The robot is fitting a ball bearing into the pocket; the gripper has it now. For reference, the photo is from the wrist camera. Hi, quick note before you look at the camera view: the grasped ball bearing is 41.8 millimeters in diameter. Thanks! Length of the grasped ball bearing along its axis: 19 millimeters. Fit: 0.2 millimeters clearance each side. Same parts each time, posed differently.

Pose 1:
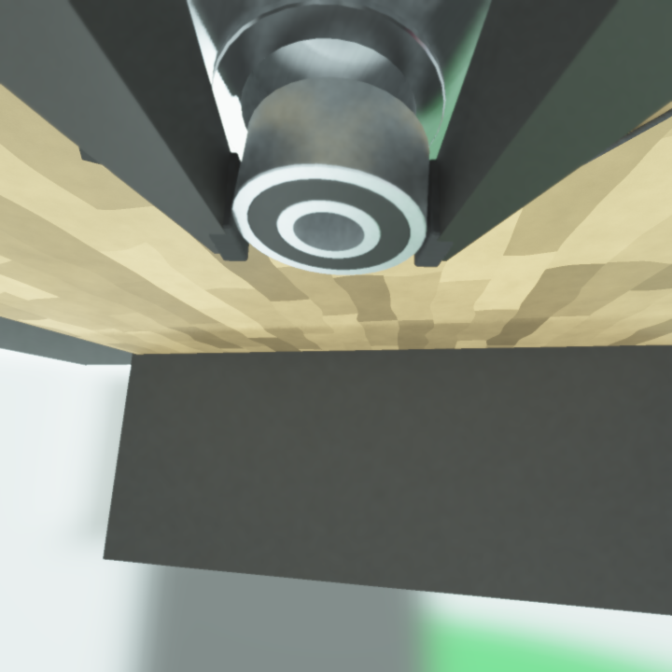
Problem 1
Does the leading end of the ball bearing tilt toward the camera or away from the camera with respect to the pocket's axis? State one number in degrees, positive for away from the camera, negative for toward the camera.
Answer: 3

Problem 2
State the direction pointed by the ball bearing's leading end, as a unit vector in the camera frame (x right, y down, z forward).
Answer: [0.10, -0.96, 0.27]

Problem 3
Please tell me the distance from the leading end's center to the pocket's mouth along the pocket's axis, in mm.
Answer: 12 mm

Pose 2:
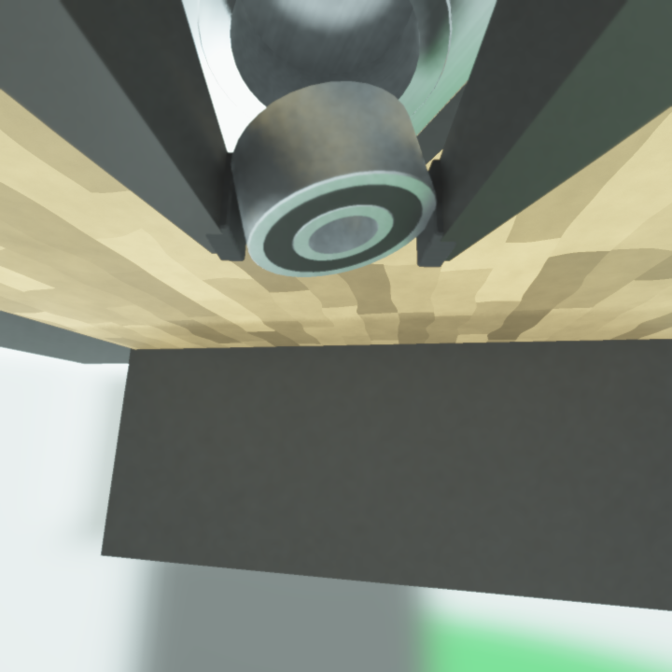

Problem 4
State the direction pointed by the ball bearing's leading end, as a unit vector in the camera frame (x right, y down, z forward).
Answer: [-0.24, -0.95, 0.21]

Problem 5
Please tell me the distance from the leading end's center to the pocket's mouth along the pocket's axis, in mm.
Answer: 22 mm

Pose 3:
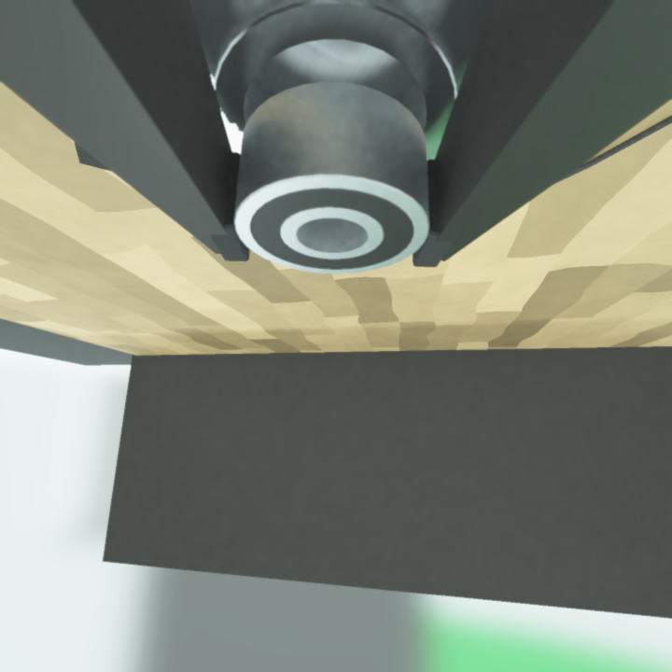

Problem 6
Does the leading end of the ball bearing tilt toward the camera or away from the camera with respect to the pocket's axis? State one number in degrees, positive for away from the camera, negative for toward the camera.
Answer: 0

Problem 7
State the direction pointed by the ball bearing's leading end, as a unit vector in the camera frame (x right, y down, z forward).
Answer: [0.02, -0.97, 0.23]

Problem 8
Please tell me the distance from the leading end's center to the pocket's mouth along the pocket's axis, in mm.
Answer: 9 mm

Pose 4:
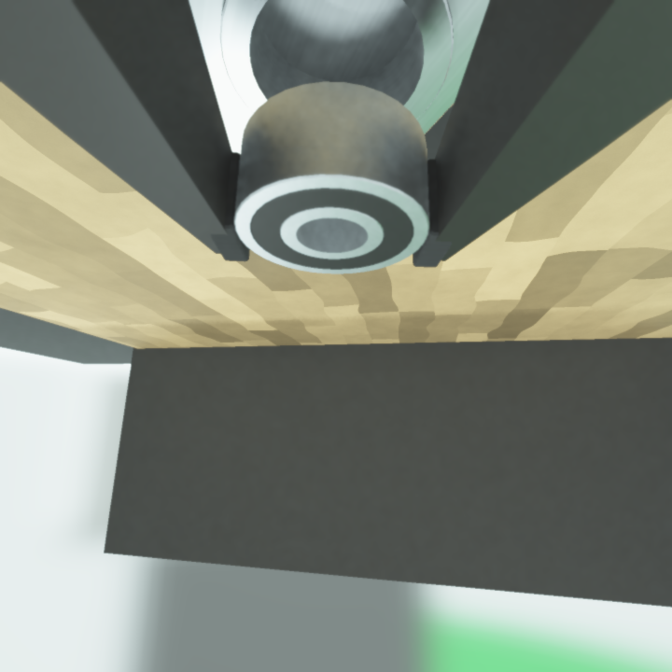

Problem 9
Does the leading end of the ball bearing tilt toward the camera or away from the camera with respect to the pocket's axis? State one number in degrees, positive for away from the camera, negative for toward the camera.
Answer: 0

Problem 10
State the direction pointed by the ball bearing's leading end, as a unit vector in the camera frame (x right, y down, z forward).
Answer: [0.02, -0.97, 0.23]

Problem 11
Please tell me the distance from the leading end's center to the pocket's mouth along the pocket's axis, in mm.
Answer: 26 mm

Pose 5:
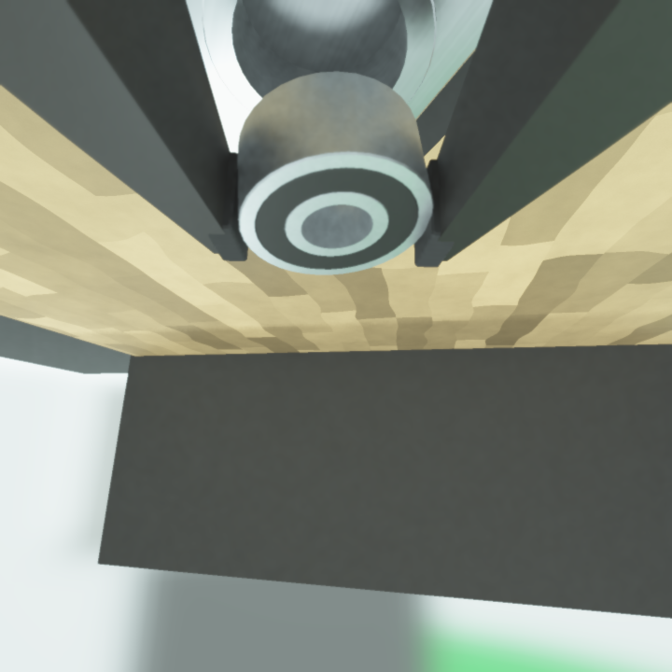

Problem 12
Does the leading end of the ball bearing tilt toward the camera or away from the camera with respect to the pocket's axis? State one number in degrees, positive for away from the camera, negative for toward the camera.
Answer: 5

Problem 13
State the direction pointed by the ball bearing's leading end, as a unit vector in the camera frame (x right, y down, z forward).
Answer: [-0.10, -0.94, 0.33]

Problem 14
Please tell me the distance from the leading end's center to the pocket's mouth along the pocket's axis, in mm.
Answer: 28 mm

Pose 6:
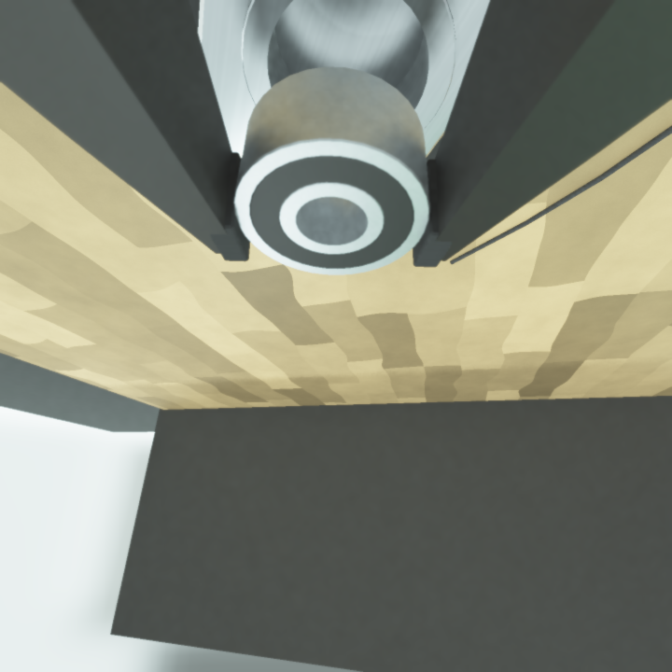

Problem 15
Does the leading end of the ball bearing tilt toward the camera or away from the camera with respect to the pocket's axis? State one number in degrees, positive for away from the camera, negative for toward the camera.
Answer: 0

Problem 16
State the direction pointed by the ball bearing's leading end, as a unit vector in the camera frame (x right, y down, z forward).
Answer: [0.04, -0.92, 0.39]

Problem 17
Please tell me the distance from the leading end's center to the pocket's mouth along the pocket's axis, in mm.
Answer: 29 mm

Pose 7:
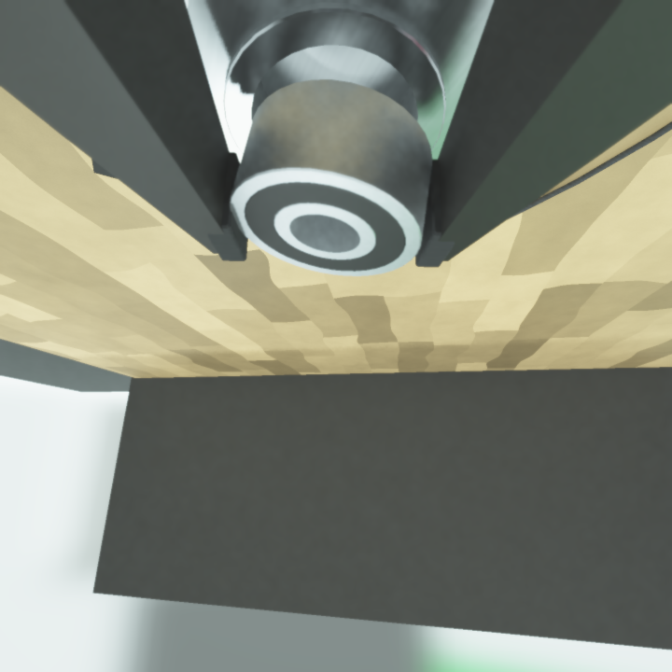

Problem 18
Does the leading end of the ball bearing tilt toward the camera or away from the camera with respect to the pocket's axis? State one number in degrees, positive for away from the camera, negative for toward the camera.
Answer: -3

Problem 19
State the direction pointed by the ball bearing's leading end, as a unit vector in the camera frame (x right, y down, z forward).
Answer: [0.18, -0.95, 0.24]

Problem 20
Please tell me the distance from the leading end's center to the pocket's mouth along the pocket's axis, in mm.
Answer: 15 mm

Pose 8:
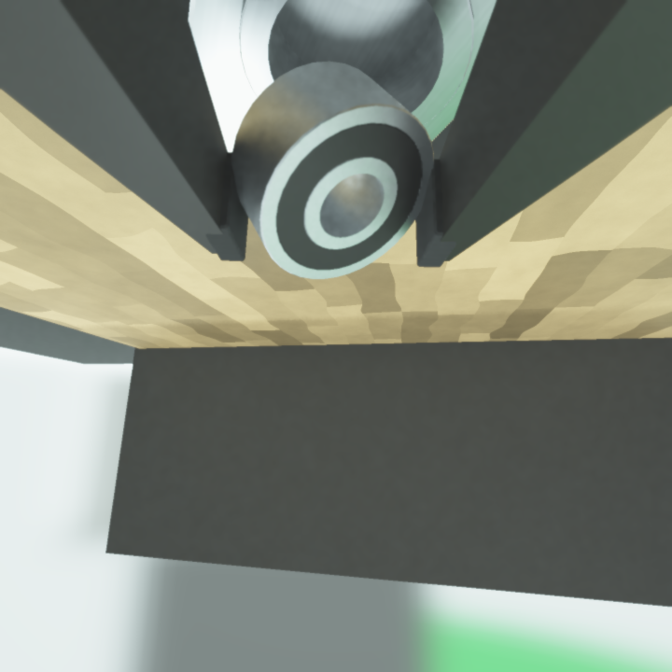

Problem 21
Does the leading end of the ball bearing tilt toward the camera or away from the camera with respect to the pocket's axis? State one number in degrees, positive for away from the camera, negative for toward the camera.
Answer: 21

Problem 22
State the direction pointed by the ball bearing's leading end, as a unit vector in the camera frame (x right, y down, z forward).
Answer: [-0.44, -0.75, 0.49]

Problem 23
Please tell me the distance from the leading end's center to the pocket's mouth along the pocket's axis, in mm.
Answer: 23 mm
